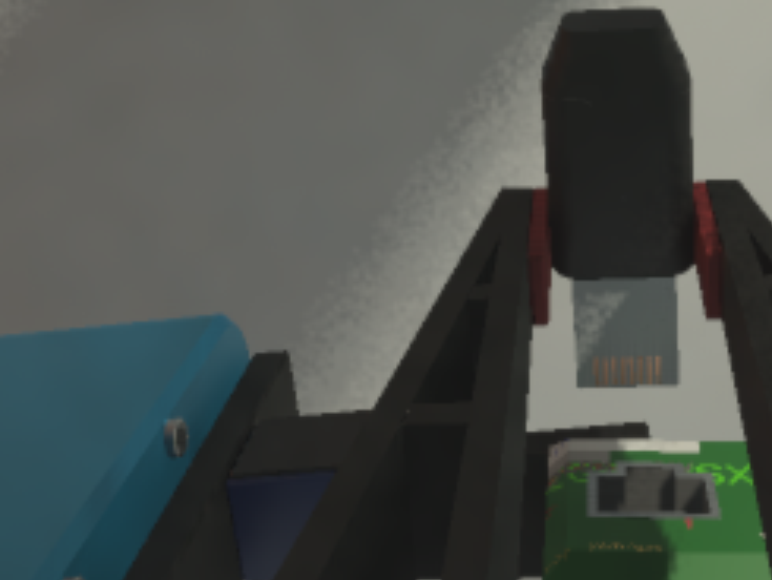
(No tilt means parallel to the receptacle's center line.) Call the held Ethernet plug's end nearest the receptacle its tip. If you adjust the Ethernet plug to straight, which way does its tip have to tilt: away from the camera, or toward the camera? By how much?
Toward the camera, 6 degrees

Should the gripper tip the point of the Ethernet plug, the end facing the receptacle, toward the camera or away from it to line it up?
Toward the camera

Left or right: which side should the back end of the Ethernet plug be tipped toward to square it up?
Right

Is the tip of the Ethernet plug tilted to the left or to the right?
The tip is tilted to the right.

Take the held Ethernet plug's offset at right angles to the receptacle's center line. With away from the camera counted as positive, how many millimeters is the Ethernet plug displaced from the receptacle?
7.4 mm

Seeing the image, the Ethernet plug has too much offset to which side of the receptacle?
The left
